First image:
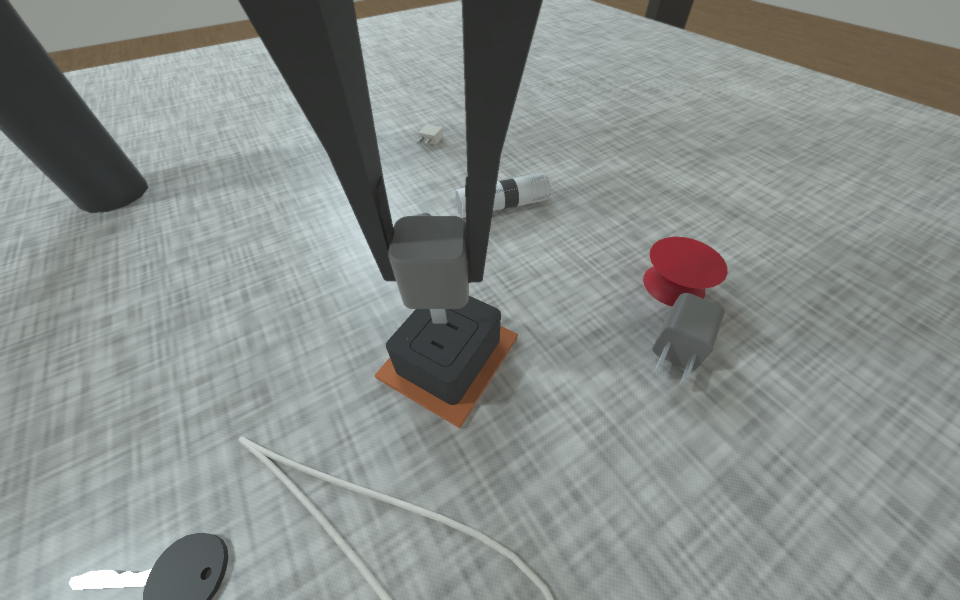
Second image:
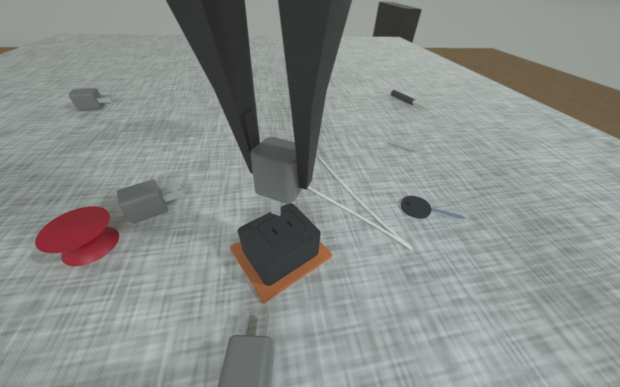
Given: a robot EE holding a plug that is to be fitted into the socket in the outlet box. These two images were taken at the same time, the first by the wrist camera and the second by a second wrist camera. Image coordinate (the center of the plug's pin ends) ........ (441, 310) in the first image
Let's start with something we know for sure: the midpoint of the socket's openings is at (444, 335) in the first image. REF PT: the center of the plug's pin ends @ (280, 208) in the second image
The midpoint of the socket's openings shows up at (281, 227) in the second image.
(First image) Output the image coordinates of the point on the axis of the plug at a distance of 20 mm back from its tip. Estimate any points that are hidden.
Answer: (436, 282)
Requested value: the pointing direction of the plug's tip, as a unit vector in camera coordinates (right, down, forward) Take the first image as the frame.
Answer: [0.02, 0.59, 0.81]
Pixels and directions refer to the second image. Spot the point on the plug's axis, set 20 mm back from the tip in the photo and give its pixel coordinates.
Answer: (279, 185)
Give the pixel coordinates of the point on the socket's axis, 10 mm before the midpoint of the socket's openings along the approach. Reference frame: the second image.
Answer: (281, 217)
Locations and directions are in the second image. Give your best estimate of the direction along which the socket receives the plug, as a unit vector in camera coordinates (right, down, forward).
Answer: [-0.04, 0.73, 0.68]
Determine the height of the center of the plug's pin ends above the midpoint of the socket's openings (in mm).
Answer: 20
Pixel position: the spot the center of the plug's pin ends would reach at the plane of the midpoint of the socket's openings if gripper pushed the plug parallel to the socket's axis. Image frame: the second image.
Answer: (281, 227)
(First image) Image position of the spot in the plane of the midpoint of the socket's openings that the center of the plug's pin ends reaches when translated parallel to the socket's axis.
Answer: (445, 335)
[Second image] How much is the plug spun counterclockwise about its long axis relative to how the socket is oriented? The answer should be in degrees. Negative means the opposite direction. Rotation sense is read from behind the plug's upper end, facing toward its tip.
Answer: 30
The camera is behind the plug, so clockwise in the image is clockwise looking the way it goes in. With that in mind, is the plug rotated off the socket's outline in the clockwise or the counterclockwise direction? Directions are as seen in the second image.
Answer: It's rotated off in the counterclockwise direction.
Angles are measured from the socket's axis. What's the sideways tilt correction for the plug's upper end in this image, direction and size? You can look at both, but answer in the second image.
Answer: Left, 2°
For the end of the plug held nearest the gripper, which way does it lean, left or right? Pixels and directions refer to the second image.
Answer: right
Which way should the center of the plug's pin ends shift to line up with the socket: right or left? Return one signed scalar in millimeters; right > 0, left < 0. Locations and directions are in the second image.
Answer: 0
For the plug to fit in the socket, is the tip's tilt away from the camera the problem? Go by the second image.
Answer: No
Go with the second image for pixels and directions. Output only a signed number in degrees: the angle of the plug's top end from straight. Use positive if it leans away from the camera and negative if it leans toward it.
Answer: 3
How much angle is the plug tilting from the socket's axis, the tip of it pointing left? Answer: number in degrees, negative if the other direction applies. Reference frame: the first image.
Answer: -1
